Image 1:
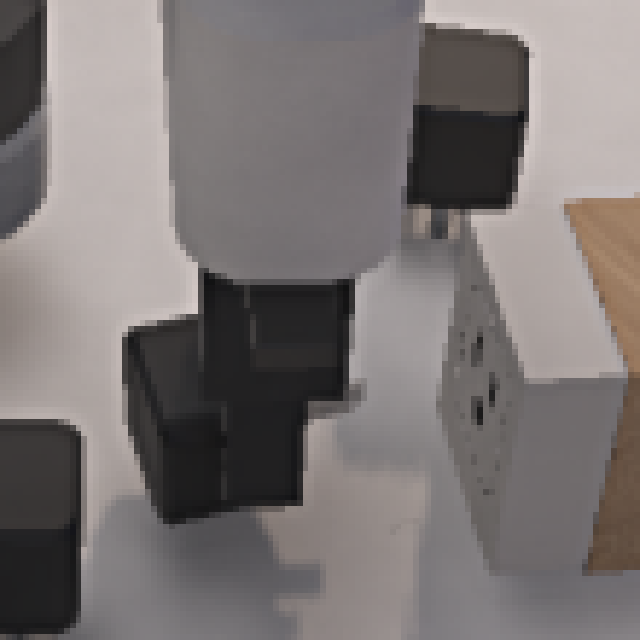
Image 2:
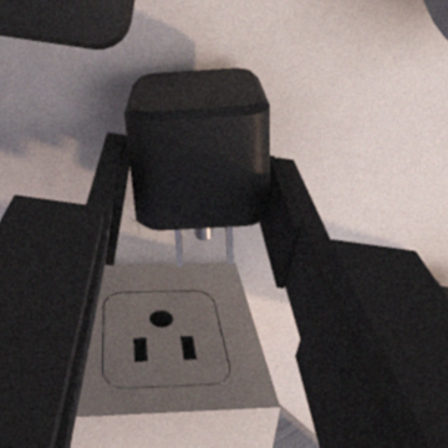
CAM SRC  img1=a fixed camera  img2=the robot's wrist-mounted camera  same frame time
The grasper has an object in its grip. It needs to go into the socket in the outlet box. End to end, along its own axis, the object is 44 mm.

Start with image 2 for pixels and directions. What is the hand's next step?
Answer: Tilt the object's rear end 7° right and 3° closer to the camera, pivoting on its leading end. Turn it 7° counterclockwise, as seen from its rear end. Move the object 9.2 mm left and 7.4 mm closer to the camera. Then slide it straight in.
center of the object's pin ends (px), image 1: (352, 382)
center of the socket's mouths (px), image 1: (481, 389)
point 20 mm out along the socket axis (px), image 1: (385, 396)
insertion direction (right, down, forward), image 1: [0.96, -0.07, 0.26]
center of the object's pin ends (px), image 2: (204, 248)
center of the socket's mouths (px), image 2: (163, 334)
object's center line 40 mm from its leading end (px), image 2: (196, 104)
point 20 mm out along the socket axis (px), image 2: (166, 276)
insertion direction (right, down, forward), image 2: [-0.06, 0.89, 0.45]
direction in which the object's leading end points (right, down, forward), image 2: [0.07, 0.92, 0.39]
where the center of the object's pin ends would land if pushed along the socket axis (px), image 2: (197, 318)
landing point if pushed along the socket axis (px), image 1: (466, 374)

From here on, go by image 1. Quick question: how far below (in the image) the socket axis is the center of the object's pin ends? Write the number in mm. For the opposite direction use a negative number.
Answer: -3.3

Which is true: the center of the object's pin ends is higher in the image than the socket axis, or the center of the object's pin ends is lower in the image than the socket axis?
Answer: higher

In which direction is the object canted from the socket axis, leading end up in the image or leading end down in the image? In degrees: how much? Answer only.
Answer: up, 8°

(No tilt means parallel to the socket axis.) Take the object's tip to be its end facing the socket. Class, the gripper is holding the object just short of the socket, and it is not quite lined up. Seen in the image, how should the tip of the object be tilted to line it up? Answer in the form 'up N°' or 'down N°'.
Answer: down 8°
